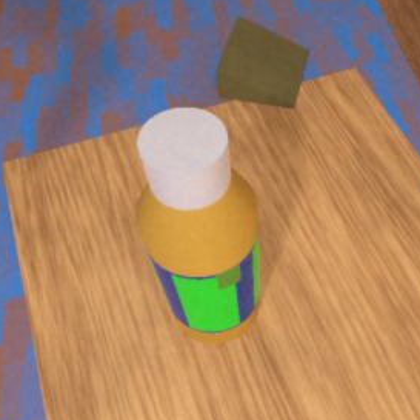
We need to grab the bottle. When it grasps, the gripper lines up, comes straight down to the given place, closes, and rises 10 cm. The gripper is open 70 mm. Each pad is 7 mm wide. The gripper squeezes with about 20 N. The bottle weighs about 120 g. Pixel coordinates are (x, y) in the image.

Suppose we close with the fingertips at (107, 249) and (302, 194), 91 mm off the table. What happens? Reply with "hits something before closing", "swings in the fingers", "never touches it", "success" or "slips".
slips
